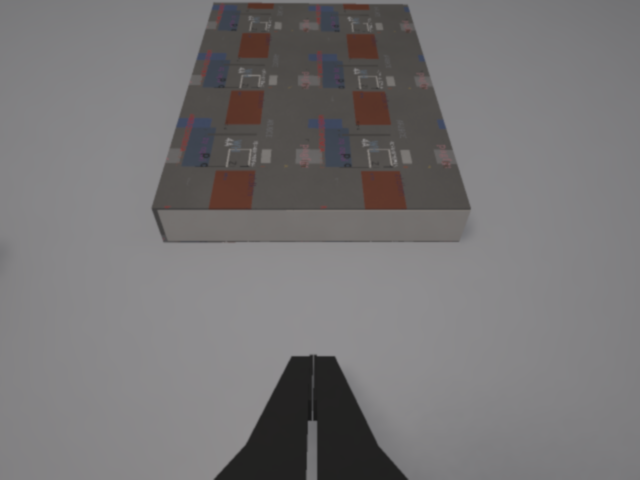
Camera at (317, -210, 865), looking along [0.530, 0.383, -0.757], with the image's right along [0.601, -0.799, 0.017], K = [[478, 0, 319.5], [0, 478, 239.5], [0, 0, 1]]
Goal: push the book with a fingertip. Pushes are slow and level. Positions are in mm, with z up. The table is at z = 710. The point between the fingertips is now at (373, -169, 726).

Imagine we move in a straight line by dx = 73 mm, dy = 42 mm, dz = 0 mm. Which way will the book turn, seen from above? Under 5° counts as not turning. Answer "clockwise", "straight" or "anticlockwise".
straight
